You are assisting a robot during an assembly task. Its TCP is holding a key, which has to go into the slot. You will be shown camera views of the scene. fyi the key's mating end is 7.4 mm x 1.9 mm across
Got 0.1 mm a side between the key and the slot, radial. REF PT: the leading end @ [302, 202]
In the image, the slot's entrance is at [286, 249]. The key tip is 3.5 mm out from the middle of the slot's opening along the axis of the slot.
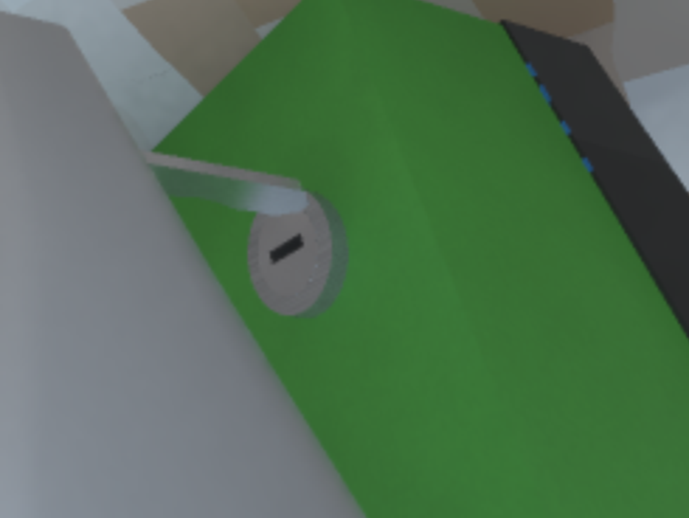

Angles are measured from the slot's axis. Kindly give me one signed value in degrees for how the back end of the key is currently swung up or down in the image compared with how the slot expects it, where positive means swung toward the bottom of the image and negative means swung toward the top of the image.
+3°

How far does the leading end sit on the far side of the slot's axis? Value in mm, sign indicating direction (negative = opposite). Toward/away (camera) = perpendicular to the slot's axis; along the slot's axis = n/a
-6.5

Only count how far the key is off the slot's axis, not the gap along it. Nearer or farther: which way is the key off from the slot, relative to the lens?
Nearer

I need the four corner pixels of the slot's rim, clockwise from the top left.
[269, 252], [300, 232], [304, 246], [272, 265]

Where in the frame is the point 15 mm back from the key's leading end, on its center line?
[211, 185]

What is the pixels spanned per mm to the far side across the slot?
4.5

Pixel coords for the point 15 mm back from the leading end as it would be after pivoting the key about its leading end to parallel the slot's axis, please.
[209, 180]

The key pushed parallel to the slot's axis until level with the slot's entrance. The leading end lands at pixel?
[322, 207]
